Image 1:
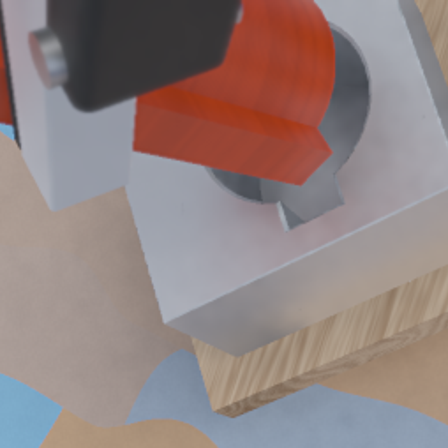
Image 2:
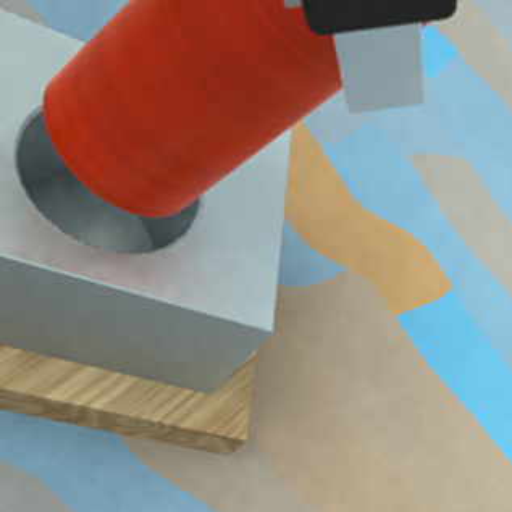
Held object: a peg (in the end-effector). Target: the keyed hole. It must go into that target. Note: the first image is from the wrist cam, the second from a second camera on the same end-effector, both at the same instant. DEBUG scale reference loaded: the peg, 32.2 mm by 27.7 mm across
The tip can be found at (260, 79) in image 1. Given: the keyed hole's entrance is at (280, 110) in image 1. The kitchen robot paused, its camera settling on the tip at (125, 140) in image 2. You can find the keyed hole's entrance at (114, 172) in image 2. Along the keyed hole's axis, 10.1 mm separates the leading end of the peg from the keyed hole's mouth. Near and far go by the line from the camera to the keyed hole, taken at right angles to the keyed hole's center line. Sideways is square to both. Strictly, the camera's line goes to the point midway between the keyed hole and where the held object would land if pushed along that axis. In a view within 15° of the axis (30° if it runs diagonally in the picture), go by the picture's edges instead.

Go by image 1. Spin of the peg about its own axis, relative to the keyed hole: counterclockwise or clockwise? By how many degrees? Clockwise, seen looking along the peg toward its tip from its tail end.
counterclockwise, 12°
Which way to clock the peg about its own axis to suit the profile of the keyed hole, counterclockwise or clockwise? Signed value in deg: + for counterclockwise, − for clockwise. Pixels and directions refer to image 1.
-12
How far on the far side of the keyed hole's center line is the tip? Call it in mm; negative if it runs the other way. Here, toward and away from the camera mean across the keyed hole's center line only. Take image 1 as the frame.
0.0
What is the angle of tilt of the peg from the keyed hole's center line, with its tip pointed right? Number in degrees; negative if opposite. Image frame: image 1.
17
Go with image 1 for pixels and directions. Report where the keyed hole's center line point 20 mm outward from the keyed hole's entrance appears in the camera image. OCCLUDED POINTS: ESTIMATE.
(229, 58)
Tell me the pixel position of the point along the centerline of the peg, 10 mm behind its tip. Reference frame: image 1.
(221, 67)
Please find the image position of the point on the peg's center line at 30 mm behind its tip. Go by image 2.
(241, 41)
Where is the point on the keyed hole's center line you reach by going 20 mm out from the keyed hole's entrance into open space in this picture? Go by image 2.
(150, 105)
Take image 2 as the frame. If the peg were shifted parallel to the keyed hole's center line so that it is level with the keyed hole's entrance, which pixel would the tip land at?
(107, 173)
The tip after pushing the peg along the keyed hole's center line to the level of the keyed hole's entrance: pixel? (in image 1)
(284, 104)
